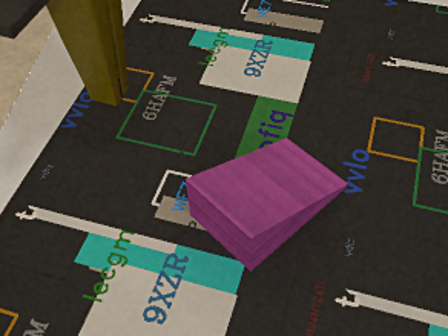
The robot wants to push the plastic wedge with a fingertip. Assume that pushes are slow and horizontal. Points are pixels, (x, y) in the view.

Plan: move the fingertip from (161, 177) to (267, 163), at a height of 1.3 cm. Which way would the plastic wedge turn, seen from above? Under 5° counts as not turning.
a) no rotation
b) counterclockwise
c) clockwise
c
